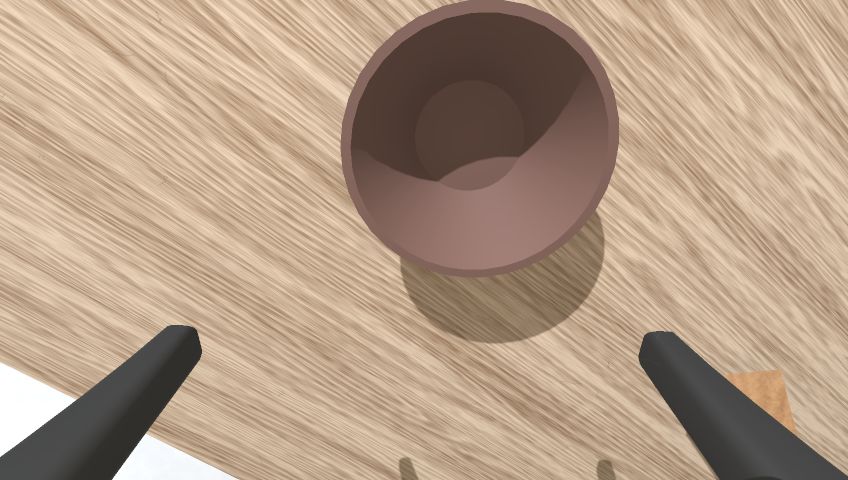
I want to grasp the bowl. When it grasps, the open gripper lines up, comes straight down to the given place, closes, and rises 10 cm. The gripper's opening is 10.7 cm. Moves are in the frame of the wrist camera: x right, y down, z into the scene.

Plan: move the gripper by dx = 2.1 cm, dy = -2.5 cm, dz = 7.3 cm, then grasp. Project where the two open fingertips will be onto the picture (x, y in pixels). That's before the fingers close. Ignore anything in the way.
(344, 239) and (601, 243)

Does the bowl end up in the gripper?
No
